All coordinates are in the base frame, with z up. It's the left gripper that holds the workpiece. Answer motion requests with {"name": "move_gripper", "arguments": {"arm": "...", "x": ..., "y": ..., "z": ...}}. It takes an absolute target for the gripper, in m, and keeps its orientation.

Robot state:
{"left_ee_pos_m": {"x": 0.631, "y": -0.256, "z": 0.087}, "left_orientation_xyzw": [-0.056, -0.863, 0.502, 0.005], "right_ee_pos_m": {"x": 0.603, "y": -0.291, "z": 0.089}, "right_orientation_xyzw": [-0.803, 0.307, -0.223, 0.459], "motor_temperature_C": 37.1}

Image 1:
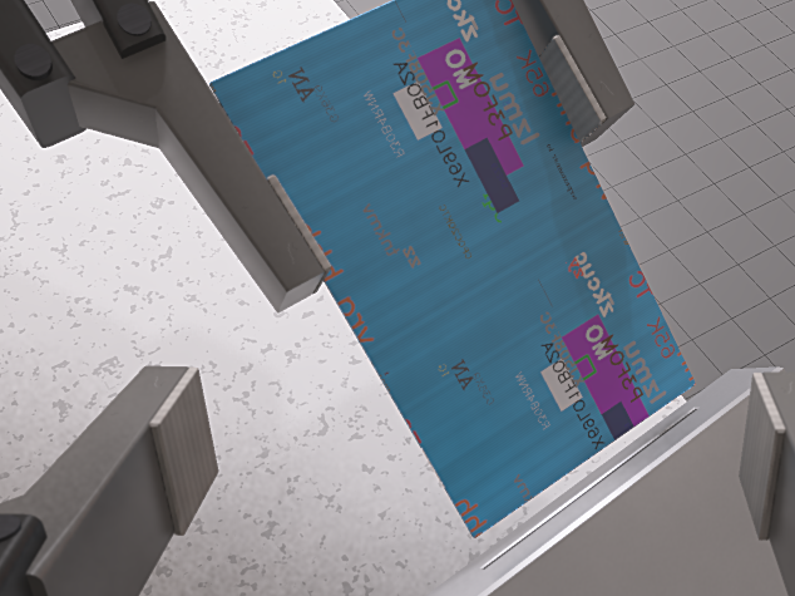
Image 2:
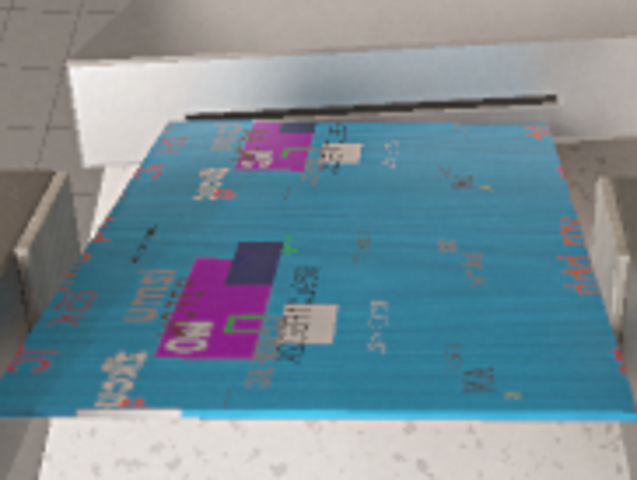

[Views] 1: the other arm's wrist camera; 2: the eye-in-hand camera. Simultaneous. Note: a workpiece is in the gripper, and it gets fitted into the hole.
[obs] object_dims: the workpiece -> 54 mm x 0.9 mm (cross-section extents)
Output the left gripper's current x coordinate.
0.631 m
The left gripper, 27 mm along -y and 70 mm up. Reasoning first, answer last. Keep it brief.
Now at {"x": 0.631, "y": -0.256, "z": 0.087}
Move by {"x": 0.000, "y": -0.027, "z": 0.070}
x: 0.631 + 0.000 = 0.631
y: -0.256 - 0.027 = -0.283
z: 0.087 + 0.070 = 0.157
Final answer: {"name": "move_gripper", "arguments": {"arm": "left", "x": 0.631, "y": -0.283, "z": 0.157}}
